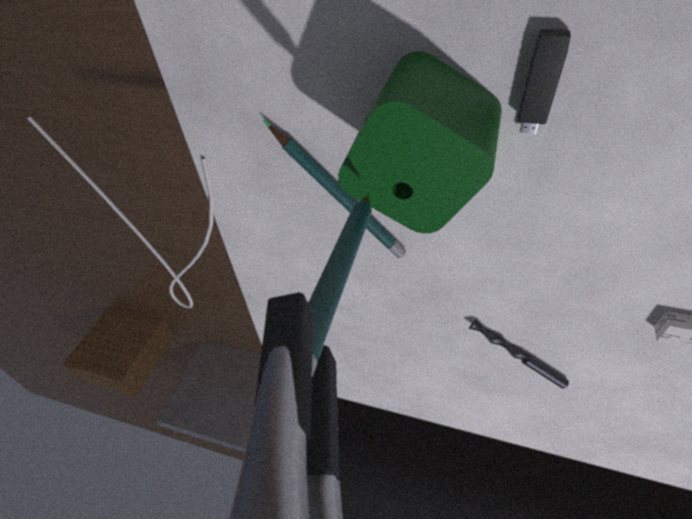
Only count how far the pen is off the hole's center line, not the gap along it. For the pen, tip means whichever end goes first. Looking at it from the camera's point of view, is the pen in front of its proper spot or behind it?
behind
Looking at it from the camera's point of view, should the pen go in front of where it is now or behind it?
front
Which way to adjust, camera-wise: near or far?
Near.
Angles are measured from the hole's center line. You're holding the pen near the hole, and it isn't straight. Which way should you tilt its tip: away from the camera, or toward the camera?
toward
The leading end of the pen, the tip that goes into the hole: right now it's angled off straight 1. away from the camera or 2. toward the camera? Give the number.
1
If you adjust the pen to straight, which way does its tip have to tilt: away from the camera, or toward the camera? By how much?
Toward the camera, 19 degrees
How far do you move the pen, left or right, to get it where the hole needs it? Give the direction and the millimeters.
14.2 mm right
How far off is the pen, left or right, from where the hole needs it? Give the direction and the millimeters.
14.2 mm left
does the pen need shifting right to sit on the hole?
yes
